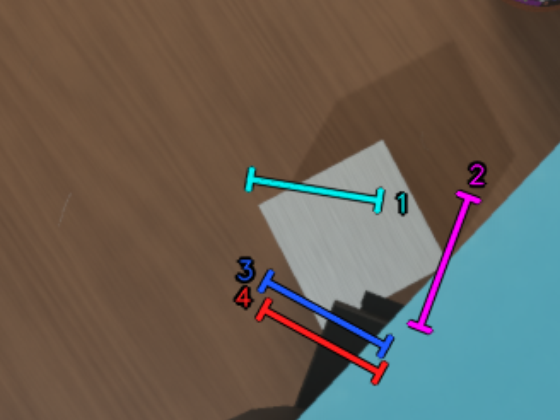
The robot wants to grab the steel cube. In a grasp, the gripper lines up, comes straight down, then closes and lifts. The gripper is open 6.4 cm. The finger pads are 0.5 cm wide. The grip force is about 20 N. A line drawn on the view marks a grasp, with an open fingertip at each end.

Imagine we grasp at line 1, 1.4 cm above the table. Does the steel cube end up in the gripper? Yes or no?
No
